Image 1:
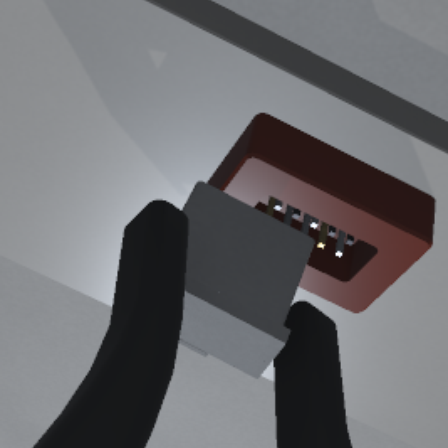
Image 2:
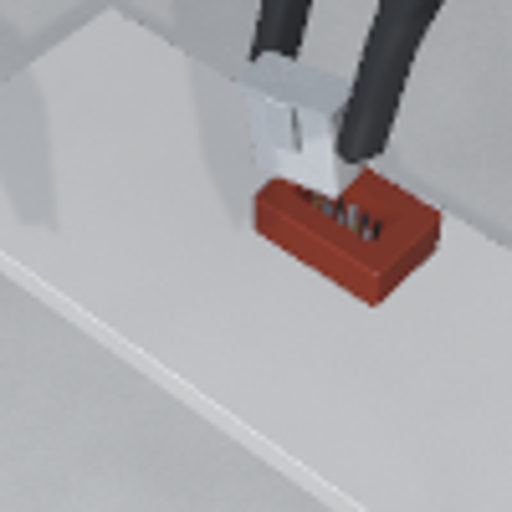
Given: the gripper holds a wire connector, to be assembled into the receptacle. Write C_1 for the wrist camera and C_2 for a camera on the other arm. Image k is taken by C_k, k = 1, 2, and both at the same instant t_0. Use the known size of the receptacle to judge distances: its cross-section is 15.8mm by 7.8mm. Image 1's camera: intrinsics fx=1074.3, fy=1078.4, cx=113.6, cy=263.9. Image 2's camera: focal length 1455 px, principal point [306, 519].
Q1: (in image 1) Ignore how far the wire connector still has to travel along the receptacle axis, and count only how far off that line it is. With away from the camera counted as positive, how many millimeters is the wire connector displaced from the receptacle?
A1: -3 mm

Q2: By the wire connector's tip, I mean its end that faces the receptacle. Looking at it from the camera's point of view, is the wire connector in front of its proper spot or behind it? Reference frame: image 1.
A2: front

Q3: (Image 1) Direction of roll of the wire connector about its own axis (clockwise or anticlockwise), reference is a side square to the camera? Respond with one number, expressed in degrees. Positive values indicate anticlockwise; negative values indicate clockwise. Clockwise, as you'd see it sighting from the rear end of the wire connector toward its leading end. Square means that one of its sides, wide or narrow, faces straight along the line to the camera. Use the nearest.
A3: -6

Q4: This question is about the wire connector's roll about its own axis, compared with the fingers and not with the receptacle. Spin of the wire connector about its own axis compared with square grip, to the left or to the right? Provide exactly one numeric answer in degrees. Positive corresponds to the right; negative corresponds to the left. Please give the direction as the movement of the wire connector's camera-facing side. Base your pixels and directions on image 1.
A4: -19

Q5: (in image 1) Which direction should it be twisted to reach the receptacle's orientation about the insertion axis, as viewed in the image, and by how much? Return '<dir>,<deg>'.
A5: clockwise,5

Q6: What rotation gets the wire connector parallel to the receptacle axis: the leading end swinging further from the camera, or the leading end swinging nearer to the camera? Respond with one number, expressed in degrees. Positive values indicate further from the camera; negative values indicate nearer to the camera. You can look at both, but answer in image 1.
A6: -1

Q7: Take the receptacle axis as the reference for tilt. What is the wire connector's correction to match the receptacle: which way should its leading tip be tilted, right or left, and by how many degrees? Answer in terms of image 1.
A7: Left, 8 degrees

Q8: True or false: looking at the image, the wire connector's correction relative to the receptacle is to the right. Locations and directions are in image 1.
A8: True

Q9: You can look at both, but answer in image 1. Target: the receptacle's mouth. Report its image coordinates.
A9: [307, 239]

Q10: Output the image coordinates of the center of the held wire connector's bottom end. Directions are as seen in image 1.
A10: [246, 226]

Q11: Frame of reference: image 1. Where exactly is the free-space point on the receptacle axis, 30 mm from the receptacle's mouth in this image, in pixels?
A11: [269, 447]

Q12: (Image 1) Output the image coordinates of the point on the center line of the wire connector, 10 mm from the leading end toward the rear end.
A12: [220, 285]

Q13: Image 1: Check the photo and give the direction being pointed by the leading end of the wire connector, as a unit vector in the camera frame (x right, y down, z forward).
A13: [0.37, -0.69, 0.62]

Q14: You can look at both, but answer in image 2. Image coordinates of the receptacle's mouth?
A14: [347, 203]

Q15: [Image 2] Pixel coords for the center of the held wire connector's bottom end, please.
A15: [308, 168]

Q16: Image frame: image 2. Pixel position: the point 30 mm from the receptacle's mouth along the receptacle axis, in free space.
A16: [358, 46]

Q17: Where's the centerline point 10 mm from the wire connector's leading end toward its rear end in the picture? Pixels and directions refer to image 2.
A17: [301, 117]

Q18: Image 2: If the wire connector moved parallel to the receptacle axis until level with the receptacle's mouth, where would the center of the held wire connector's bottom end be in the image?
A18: [308, 179]

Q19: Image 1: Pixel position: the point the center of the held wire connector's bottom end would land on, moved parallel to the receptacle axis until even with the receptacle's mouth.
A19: [249, 213]
